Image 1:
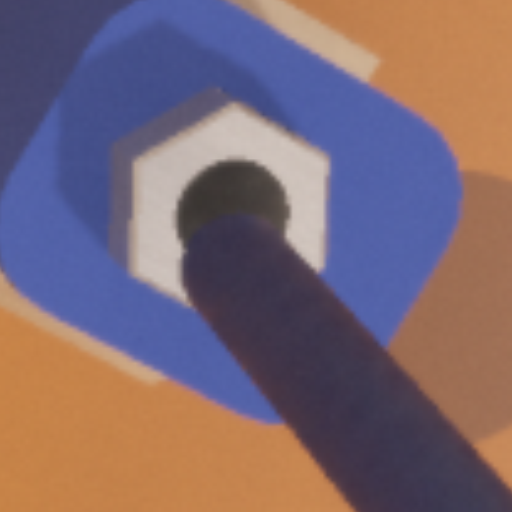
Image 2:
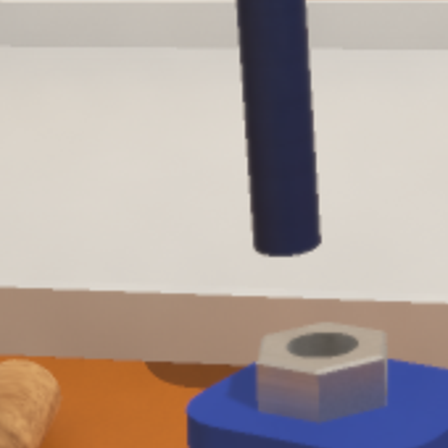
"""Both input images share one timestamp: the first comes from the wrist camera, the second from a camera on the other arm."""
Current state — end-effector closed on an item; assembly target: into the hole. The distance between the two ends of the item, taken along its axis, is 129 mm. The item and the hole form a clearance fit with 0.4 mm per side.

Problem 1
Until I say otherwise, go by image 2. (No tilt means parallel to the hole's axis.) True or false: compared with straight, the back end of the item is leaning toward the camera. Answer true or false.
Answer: true
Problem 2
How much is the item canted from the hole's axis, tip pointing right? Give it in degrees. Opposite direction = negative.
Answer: 2
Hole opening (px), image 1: [232, 216]
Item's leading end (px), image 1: [235, 266]
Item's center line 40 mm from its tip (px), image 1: [420, 487]
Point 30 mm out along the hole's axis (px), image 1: [370, 322]
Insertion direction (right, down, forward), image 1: [-0.41, -0.24, 0.88]
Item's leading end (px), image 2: [287, 243]
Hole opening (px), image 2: [322, 344]
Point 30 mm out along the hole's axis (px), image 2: [314, 91]
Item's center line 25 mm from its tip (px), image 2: [273, 34]
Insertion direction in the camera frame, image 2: [0.01, 0.99, 0.15]
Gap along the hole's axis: 0.0124 m
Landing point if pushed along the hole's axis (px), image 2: [291, 347]
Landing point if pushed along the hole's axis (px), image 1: [183, 225]
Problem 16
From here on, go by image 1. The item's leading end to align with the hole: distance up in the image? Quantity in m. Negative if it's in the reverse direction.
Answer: 0.0003
